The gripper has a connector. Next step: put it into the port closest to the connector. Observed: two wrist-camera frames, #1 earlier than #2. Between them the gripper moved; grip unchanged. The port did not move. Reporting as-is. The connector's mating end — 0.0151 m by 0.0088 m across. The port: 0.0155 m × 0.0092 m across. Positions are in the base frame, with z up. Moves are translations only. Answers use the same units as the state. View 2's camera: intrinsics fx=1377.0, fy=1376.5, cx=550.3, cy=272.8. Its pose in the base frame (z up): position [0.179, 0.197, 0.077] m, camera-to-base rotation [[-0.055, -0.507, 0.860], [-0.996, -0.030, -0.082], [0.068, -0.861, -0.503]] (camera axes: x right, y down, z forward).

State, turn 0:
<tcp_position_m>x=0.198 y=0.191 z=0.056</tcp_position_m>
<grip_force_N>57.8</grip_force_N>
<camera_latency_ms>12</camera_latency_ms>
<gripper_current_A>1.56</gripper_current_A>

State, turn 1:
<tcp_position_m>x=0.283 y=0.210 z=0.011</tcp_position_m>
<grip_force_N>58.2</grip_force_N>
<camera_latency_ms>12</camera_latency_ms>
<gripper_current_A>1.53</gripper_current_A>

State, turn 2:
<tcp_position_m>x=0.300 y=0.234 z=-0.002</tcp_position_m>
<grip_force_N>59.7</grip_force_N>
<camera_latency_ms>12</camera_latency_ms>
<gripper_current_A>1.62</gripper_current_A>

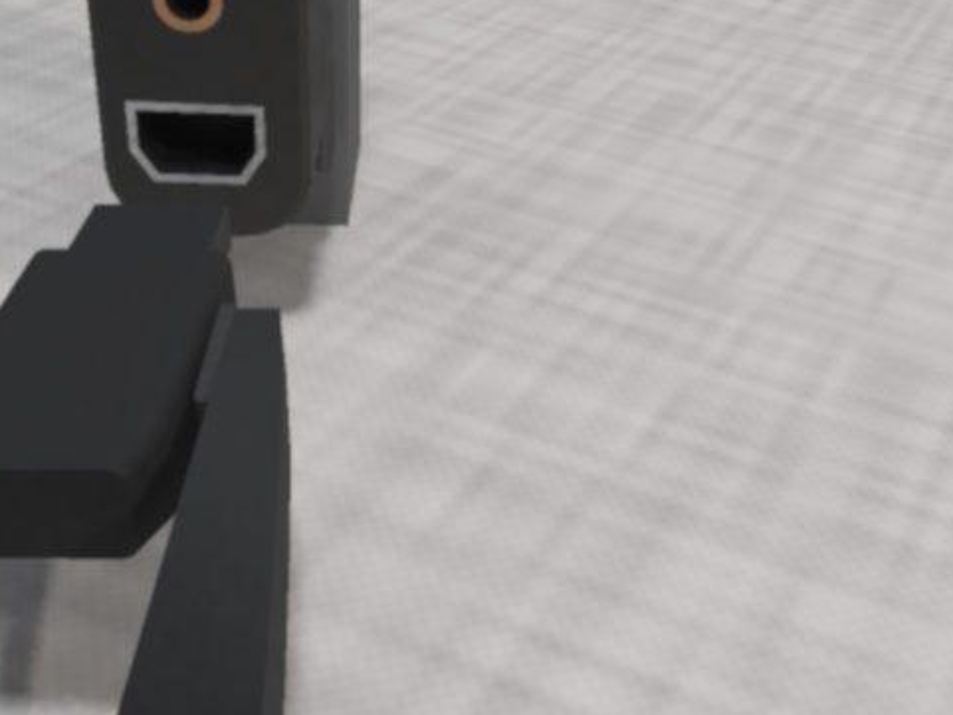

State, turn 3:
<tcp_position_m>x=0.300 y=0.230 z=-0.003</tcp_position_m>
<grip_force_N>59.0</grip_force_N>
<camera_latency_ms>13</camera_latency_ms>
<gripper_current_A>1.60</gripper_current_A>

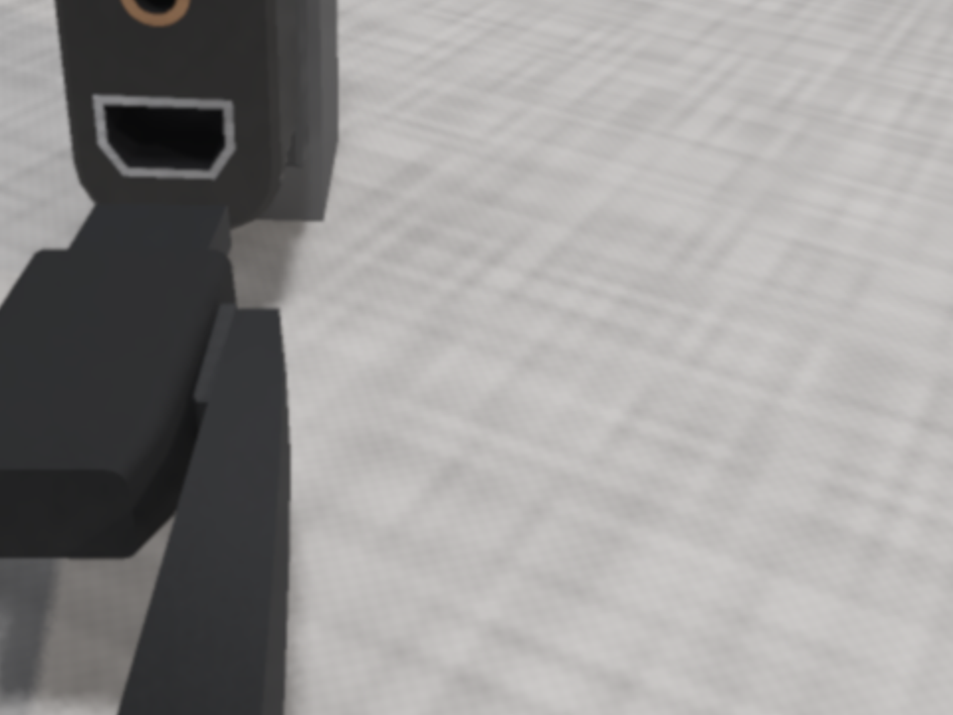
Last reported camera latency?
13 ms
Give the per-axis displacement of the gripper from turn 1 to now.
x=0.017 y=0.020 z=-0.014
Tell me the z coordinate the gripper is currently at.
-0.003
